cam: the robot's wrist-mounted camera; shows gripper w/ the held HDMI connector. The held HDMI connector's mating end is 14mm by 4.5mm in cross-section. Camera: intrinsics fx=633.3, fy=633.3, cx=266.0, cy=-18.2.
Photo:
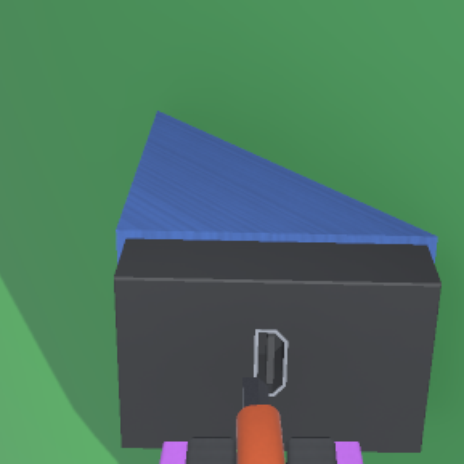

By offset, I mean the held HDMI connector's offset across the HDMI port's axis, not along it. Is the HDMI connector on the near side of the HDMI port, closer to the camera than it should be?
No
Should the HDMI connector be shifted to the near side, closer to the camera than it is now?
Yes
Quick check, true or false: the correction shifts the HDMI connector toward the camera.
True
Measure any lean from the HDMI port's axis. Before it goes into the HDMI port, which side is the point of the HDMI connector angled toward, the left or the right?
It's angled toward the left.
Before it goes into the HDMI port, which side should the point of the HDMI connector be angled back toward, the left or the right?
It should be angled back toward the right.
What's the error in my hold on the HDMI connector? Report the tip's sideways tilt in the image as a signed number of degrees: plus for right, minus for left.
-4°
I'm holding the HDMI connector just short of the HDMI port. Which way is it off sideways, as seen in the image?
Left.
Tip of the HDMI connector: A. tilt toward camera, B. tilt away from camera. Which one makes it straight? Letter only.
A
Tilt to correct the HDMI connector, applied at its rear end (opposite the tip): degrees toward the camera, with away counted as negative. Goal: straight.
-7°
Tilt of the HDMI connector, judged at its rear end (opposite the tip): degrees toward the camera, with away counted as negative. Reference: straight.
7°
